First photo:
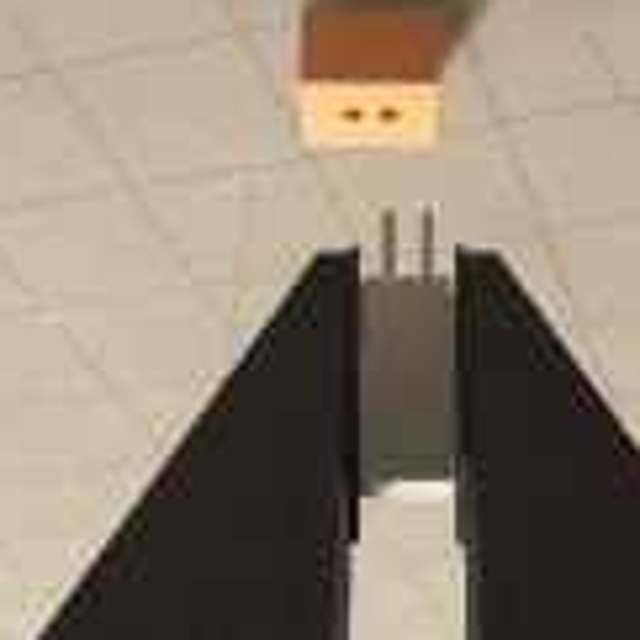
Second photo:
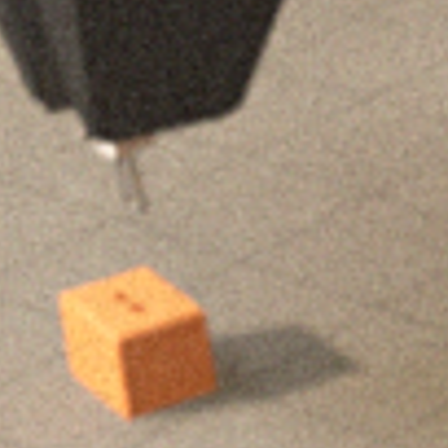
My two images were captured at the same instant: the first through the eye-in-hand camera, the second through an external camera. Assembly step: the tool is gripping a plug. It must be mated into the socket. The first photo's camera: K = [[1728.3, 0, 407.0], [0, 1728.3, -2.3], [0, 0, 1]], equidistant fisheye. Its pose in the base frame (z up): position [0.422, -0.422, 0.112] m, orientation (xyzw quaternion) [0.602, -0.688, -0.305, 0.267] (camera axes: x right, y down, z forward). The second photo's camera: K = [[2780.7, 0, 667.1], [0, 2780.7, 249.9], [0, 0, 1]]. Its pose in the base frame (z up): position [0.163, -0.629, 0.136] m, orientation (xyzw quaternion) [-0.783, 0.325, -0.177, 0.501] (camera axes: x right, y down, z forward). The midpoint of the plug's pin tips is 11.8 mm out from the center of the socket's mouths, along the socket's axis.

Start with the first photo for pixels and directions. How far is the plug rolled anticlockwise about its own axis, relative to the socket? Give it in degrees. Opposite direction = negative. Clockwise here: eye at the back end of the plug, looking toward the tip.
0

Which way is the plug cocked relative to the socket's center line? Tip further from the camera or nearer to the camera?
nearer

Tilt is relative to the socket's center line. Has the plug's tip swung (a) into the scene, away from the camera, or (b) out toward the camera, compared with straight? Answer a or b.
b

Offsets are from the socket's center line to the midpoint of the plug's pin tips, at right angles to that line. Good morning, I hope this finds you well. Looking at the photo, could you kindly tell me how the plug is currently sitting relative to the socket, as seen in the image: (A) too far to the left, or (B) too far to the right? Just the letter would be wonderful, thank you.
B
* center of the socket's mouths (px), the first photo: (371, 115)
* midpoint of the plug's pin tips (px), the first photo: (407, 214)
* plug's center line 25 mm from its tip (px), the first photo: (407, 468)
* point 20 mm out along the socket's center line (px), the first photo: (368, 291)
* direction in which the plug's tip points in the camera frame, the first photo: [0.00, -0.79, 0.61]
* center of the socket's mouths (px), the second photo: (131, 301)
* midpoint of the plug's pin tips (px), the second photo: (134, 207)
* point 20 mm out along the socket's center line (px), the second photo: (105, 122)
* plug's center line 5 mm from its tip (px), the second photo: (123, 163)
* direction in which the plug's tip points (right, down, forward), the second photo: [0.11, 0.87, 0.48]
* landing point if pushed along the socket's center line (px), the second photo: (149, 312)
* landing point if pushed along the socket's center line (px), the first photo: (407, 113)

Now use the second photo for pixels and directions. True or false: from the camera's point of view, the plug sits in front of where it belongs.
True
